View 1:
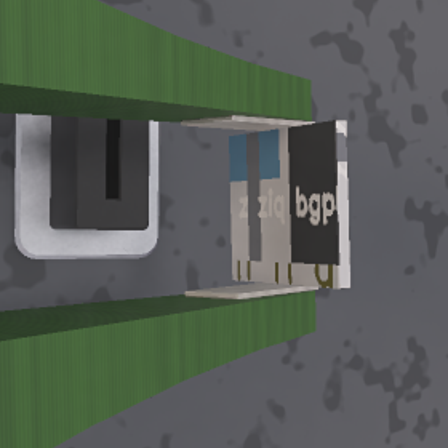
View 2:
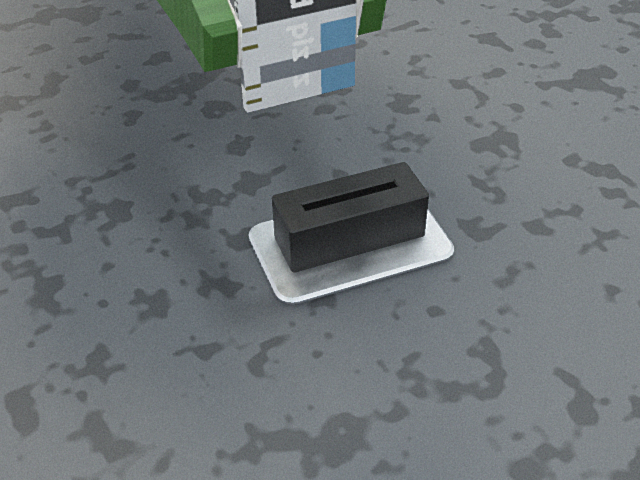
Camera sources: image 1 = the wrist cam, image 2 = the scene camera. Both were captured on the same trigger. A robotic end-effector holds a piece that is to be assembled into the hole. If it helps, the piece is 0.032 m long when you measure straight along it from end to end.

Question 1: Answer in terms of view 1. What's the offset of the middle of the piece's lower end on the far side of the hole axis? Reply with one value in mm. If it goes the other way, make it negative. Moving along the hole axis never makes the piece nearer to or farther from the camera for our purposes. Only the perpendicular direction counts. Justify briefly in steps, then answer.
View 1: leading end at (235, 208), hole at (114, 134)
View 2: leading end at (299, 97), hole at (350, 194)
Let g be the gap along the axis, d the offset away from view 1's camera, and s the offset downward in view 1
s ≈ 15.1 mm
In view 1 it looks 16.5 mm out along the axis: 0.38 g + 0.92 d - 0.09 s = 16.5
In view 2 it looks 20.1 mm out along the axis: 0.76 g - 0.56 d - 0.34 s = 20.1
Solving: g = 36.4 mm, d = 4.4 mm
Answer: 4.4
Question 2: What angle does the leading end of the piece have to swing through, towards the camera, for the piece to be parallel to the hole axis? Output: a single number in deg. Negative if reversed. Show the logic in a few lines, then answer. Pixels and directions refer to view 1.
If it were straight, the piece would be seen about 28° from end-on
It's seen about 28° from end-on
Its back end leans 28 - 28 = 0°
Answer: 0
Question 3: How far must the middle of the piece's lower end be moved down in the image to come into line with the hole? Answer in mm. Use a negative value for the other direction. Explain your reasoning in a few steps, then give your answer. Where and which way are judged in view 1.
Leading end at (235, 208), hole at (114, 134)
Gap along the axis ≈ 36.5 mm
Pushed straight in, it lands at (145, 210)
Its miss has a component of 78.3 px down in the image
Scale that way ≈ 5.17 px/mm
Offset = 78.3 / 5.17 = 15.1 mm
Answer: -15.1
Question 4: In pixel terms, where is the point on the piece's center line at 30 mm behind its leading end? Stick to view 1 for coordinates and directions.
(335, 204)
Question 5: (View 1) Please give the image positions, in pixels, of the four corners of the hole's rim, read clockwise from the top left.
(108, 70), (121, 72), (119, 198), (107, 198)
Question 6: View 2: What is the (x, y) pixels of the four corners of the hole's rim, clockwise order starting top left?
(302, 203), (393, 179), (397, 185), (305, 210)
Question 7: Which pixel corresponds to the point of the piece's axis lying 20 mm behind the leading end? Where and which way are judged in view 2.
(297, 9)
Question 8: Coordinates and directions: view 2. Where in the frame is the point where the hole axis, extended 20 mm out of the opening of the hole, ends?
(351, 128)
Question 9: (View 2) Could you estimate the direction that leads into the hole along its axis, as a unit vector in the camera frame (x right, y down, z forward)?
[0.02, 0.72, 0.69]
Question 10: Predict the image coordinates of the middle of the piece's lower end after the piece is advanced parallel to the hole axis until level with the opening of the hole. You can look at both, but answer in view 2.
(304, 226)
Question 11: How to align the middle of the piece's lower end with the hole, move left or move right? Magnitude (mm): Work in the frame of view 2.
right, 11.2 mm
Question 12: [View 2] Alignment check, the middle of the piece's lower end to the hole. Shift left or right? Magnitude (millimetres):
right, 11.2 mm
